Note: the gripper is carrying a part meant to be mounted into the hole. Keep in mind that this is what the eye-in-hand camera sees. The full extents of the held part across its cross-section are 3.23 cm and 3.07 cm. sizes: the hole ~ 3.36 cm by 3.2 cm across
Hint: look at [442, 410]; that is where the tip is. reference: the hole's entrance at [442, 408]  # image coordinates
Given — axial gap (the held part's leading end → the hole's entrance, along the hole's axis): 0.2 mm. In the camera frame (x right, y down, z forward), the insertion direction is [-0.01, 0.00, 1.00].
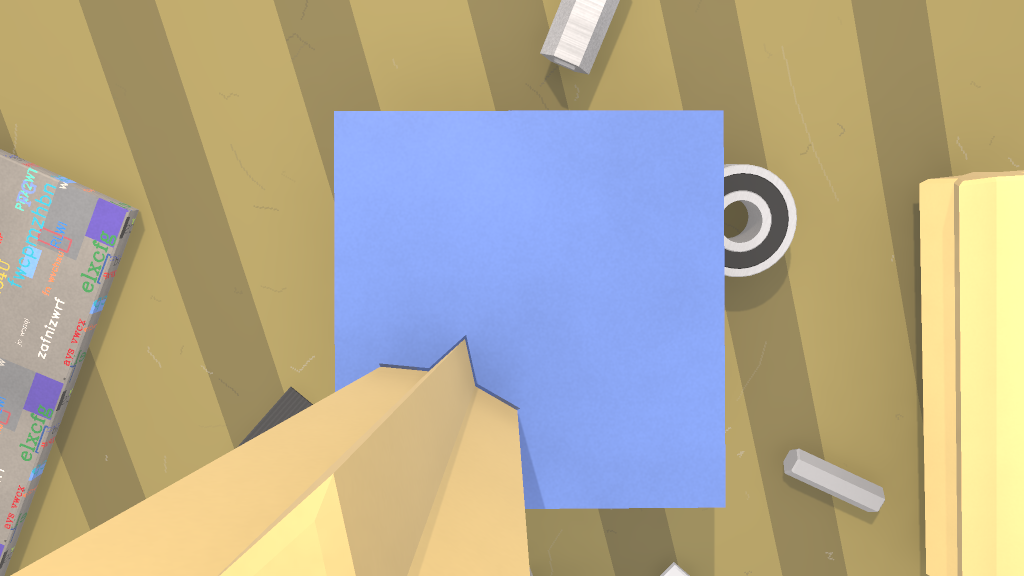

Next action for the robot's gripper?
It's lined up and straight, so push it straight in.

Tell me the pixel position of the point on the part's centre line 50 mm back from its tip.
[414, 458]

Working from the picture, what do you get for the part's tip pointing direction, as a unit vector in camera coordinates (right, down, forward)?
[-0.01, 0.00, 1.00]

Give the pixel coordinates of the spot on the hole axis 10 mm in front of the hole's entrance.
[438, 416]

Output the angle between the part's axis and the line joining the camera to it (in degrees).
10°

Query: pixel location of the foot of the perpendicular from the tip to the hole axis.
[442, 409]

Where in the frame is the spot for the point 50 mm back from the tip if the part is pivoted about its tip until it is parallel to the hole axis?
[414, 458]

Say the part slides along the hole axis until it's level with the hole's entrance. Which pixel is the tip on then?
[442, 410]
